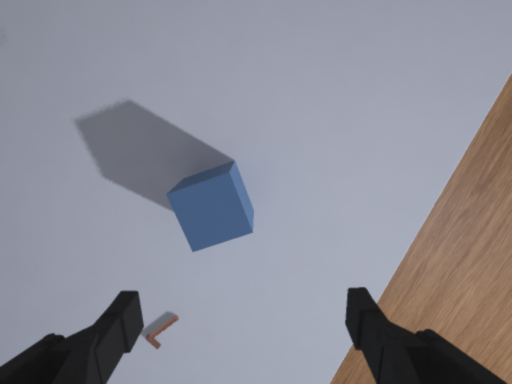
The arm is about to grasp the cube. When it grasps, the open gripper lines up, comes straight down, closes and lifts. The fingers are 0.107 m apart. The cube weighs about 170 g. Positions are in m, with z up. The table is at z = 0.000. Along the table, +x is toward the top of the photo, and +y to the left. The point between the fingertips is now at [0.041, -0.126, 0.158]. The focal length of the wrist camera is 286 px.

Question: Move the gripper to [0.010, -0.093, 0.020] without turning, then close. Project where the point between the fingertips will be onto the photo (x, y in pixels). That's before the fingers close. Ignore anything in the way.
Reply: [218, 243]

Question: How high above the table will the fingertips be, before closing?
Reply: 0.020 m

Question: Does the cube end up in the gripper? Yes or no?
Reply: No
